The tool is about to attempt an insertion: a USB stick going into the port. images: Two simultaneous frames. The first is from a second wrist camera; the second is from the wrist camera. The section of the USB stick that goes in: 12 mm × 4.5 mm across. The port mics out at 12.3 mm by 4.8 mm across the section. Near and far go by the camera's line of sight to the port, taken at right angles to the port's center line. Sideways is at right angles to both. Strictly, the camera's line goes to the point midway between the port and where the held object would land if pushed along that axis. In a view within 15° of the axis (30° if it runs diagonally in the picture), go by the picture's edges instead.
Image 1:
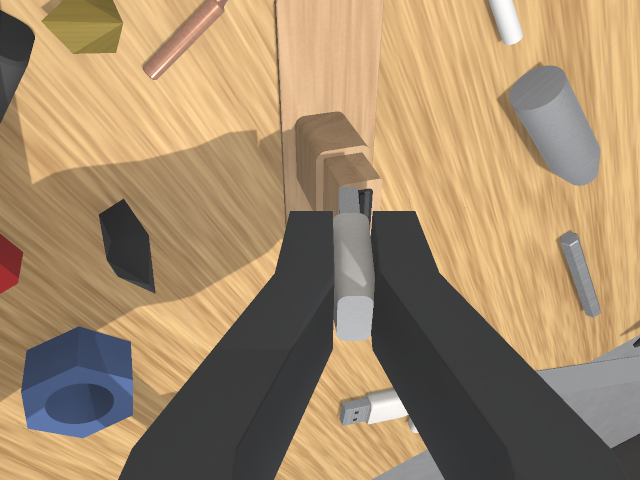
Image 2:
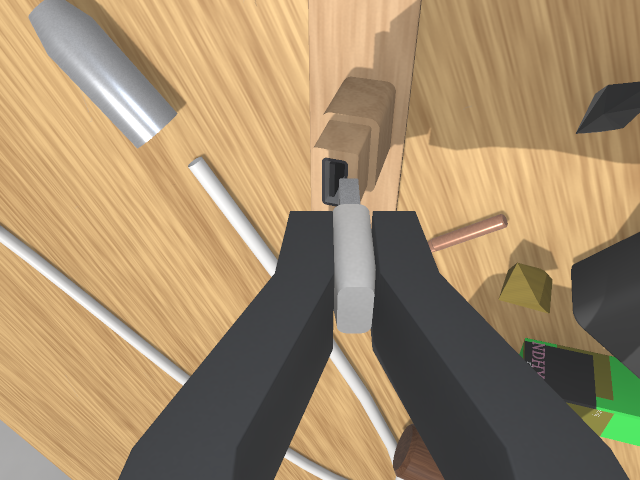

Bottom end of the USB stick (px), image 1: (347, 206)
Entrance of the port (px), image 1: (359, 212)
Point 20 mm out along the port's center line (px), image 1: (390, 263)
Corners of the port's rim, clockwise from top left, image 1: (351, 194), (369, 190), (367, 230), (349, 233)
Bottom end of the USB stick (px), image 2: (347, 198)
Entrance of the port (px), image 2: (334, 183)
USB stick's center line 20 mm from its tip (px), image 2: (351, 254)
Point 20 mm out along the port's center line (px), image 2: (308, 236)
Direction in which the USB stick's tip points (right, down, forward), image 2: [0.00, -0.65, 0.76]
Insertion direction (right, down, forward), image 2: [0.29, -0.64, 0.71]
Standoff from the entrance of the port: 1 mm
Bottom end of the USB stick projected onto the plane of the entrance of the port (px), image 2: (348, 196)
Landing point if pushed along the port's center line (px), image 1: (346, 204)

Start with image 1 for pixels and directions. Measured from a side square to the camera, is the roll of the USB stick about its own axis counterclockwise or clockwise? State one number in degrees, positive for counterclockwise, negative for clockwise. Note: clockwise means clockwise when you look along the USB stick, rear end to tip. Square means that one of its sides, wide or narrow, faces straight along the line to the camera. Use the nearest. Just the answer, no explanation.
-5

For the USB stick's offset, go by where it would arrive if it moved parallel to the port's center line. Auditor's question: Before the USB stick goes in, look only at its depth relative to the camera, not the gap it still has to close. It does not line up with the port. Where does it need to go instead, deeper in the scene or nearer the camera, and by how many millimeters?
Deeper in the scene, 4 mm

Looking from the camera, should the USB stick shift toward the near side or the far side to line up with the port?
Far side

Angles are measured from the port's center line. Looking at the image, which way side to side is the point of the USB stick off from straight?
Right

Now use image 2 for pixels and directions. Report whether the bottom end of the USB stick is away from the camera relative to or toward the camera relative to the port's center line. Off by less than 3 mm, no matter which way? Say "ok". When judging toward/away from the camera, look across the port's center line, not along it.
ok
